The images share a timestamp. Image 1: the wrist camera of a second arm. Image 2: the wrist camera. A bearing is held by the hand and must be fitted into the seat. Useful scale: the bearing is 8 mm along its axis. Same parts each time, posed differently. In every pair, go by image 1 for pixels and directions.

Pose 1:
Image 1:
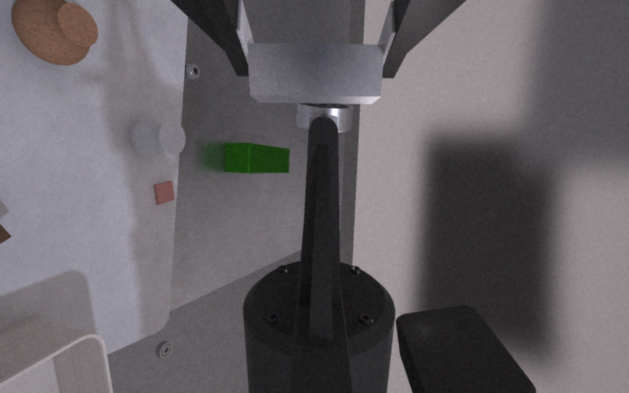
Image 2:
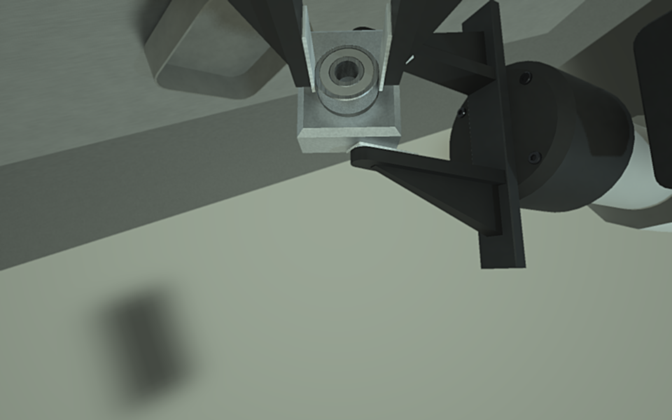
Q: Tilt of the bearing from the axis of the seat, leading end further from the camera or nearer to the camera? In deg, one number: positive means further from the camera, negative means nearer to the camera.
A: -3

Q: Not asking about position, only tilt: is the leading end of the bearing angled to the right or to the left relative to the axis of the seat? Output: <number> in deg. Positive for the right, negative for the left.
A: 4
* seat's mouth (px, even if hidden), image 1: [325, 101]

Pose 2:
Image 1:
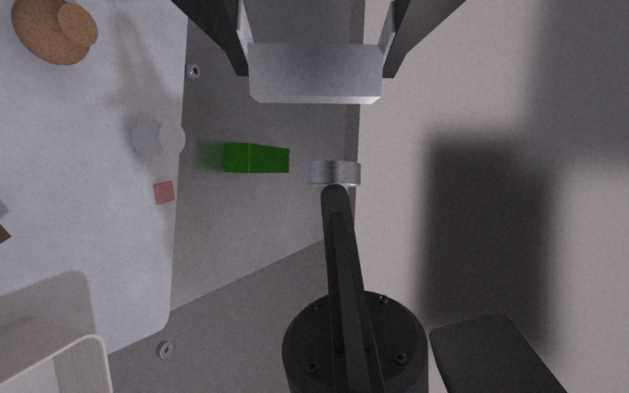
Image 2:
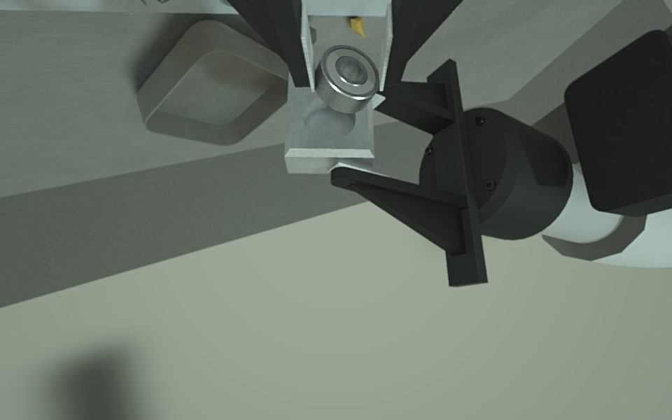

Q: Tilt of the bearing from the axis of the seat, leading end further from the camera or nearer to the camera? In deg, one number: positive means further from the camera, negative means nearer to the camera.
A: 20

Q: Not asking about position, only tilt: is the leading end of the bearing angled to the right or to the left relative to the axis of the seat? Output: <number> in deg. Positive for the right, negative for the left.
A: 0
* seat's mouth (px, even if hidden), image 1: [325, 101]

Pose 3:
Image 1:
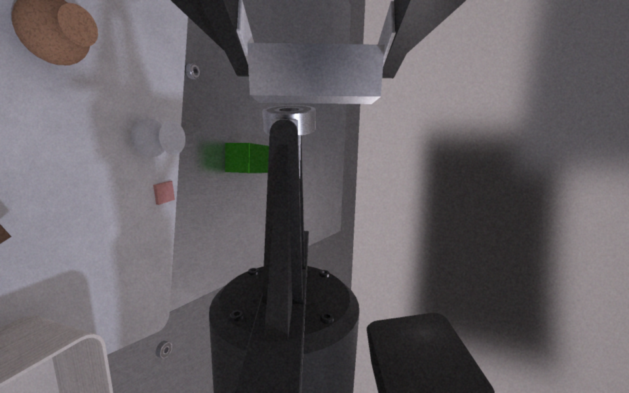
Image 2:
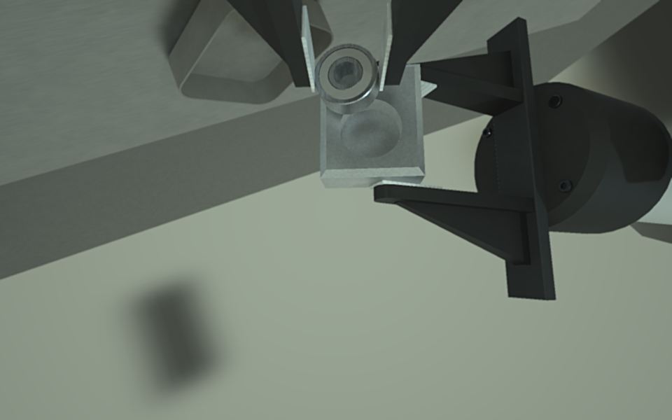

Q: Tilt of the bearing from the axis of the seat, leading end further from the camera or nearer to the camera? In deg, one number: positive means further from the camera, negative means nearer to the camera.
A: -6

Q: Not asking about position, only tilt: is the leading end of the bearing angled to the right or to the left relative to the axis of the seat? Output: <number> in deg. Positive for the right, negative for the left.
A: -2
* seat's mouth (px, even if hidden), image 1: [325, 101]

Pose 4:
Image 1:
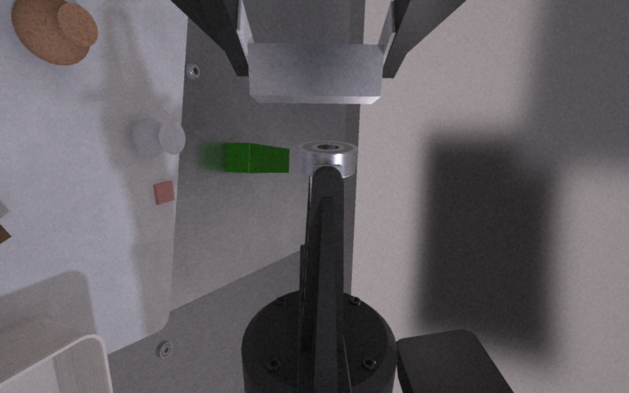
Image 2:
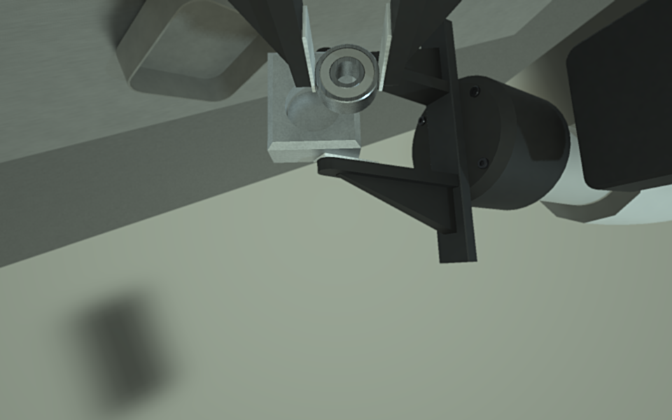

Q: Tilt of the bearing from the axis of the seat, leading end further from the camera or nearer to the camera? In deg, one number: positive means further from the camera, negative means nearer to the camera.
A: -3

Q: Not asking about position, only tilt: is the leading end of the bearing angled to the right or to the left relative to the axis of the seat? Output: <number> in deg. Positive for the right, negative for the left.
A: 1
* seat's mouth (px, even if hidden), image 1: [325, 101]

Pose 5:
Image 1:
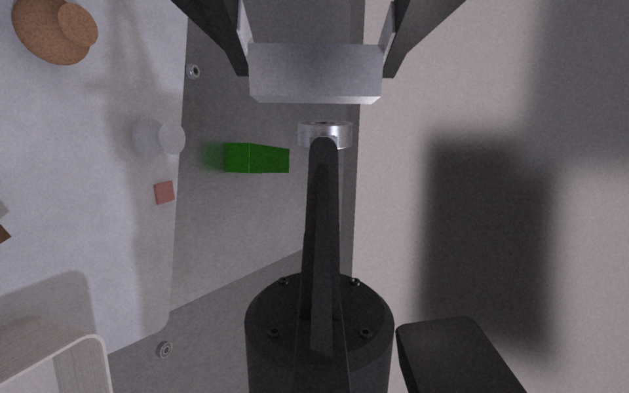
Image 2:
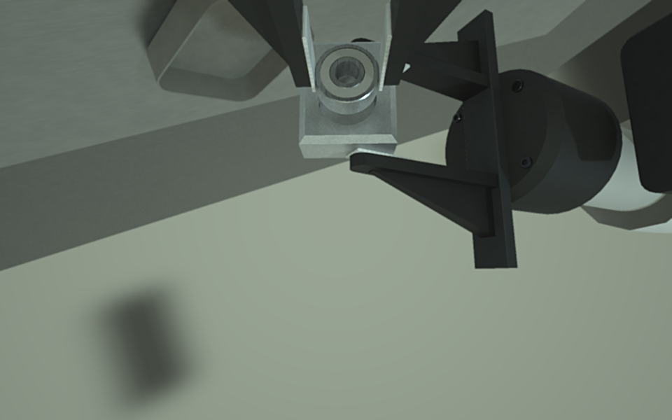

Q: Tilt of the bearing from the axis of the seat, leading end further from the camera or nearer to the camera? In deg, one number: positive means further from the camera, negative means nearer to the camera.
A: 0

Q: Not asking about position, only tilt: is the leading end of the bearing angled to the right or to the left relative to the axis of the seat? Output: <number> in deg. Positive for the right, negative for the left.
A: 0
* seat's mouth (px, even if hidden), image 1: [325, 101]
